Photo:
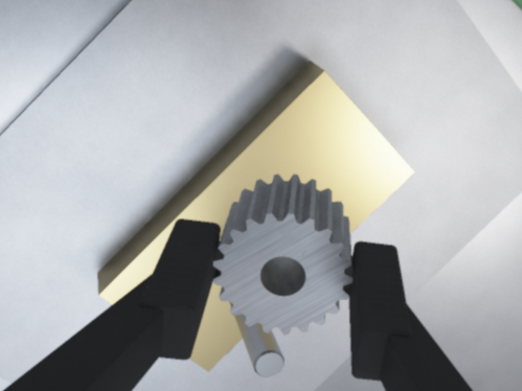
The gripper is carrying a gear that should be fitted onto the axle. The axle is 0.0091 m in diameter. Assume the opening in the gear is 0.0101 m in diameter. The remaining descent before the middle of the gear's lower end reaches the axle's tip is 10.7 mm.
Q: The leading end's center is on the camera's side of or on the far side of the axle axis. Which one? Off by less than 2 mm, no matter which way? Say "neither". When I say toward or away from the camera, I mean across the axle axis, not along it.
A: camera's side

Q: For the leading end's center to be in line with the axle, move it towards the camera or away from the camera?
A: away

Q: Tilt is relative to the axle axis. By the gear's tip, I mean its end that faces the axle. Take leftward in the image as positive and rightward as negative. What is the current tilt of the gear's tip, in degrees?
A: -17°

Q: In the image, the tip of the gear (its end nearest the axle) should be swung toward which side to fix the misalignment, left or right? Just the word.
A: left
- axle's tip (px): (269, 364)
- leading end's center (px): (288, 231)
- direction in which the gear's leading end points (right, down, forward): [-0.03, -0.47, 0.88]
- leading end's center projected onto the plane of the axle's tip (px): (278, 215)
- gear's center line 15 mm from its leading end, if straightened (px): (304, 256)
